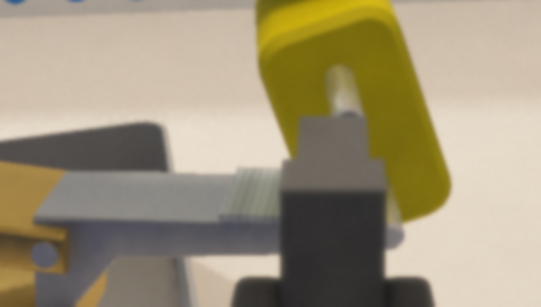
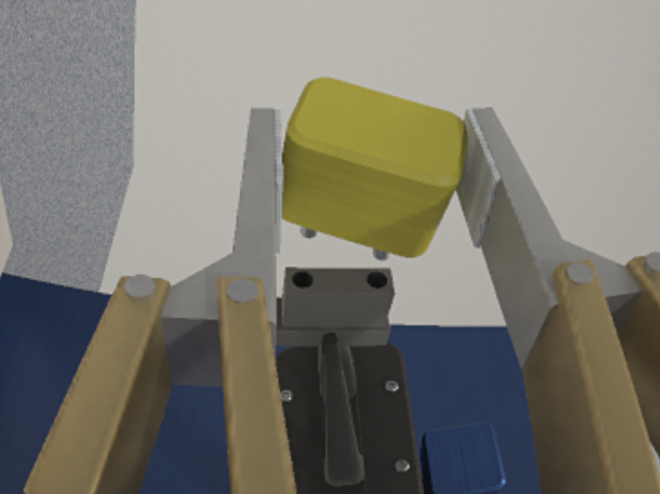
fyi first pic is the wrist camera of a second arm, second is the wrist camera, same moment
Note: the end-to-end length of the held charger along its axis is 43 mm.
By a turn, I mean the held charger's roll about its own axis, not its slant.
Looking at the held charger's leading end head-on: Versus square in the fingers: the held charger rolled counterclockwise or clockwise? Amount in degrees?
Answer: 19 degrees counterclockwise

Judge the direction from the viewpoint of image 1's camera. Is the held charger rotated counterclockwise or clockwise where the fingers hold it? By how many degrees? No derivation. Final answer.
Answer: 19 degrees counterclockwise

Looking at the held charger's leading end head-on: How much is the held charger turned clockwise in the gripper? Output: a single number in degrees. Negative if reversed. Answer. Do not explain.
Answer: -19

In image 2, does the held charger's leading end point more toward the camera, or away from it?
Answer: away

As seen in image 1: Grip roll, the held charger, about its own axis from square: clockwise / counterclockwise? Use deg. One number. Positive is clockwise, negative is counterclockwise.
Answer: -19
